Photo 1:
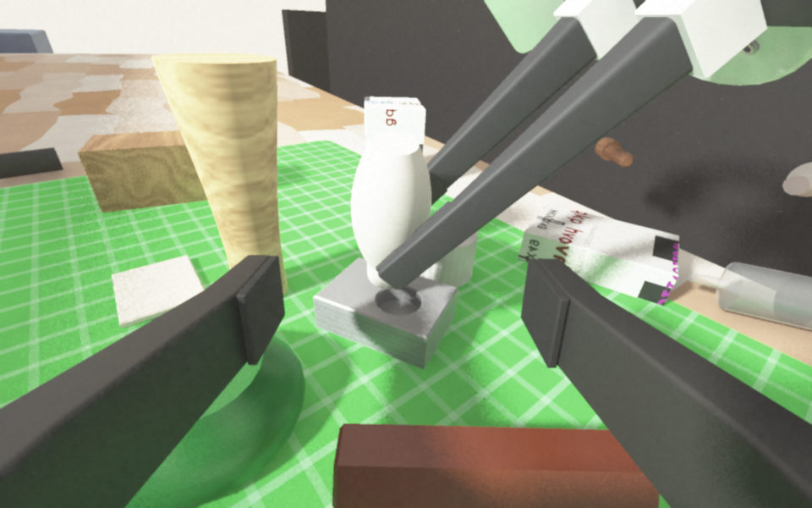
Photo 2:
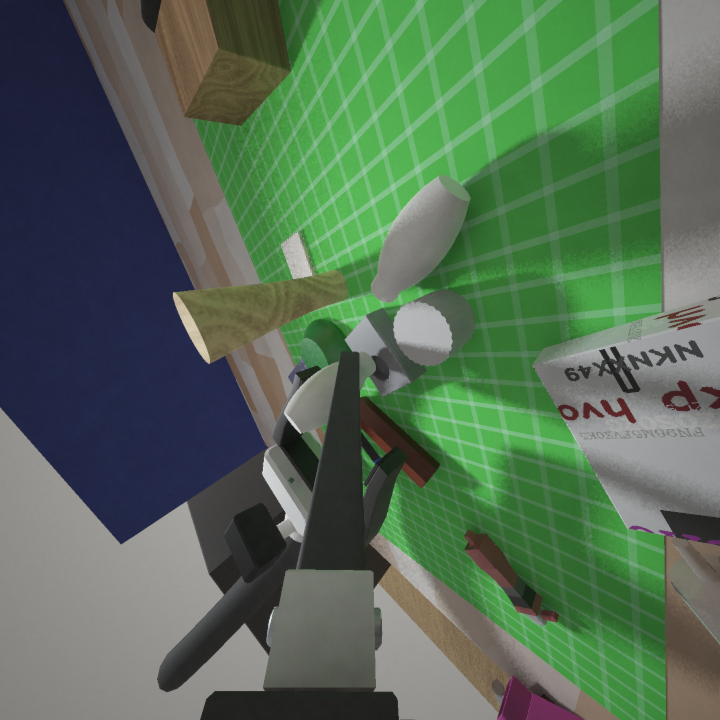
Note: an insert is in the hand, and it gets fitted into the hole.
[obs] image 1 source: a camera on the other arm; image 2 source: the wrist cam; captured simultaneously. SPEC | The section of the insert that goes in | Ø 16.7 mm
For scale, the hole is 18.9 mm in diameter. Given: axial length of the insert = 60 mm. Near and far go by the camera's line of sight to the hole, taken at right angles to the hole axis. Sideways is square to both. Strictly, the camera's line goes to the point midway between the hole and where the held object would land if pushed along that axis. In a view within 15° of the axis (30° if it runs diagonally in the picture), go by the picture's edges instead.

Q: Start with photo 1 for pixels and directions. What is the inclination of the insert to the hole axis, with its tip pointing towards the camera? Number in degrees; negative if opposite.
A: -12
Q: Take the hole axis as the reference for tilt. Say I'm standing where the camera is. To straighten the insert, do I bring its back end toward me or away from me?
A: Away
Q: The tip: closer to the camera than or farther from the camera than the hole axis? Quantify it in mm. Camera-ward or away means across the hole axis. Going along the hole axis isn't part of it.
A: Farther, 7.1 mm
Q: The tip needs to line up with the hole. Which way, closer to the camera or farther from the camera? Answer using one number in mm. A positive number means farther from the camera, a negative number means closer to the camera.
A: -7.1
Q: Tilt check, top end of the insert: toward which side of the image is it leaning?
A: Right
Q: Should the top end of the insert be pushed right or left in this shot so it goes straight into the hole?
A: Left.
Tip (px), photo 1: (387, 274)
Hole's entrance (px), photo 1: (399, 299)
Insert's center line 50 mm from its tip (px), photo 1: (393, 171)
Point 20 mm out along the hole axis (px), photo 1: (400, 258)
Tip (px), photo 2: (367, 361)
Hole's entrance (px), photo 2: (378, 368)
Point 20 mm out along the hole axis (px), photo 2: (357, 381)
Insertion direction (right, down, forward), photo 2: [0.70, -0.40, 0.59]
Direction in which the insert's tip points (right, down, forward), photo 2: [0.70, -0.56, 0.45]
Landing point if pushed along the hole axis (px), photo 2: (374, 356)
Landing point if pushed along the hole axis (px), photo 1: (387, 288)
